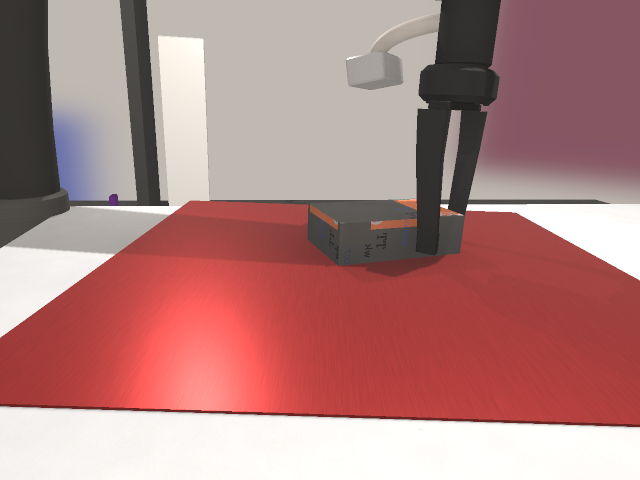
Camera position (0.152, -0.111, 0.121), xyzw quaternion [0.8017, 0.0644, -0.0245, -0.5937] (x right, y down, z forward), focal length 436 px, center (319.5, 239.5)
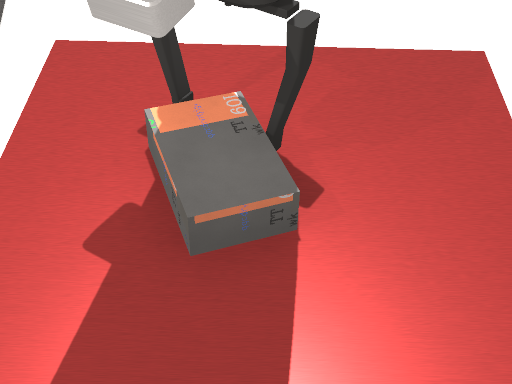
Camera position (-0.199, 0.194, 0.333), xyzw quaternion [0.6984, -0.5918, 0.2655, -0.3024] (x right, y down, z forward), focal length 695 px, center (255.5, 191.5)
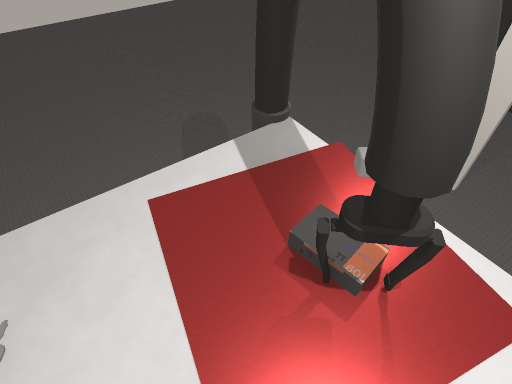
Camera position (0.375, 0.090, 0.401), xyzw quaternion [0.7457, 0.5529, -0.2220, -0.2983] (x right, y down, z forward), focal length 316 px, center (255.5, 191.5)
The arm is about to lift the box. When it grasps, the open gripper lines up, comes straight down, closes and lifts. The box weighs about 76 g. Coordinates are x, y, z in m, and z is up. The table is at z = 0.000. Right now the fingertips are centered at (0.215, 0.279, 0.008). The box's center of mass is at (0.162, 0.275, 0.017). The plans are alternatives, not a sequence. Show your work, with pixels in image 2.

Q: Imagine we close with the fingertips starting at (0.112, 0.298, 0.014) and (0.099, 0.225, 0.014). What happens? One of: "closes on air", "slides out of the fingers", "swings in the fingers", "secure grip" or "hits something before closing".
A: Open fingertips: (167, 215) and (276, 243)
Their height above the table: 0.014 m
Way in: clear.
The fingers overlap it by 0.020 m from their tips.
They meet a corner or a slope.
That's too steep for friction to hold.
Answer: slides out of the fingers

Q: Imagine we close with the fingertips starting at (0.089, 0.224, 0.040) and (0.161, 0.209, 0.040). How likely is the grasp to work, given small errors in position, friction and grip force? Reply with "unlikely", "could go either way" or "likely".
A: Open fingertips: (275, 226) and (314, 152)
Their height above the table: 0.040 m
Way in: clear.
Between the pads: nothing. They close 0.005 m short of it.
Answer: unlikely
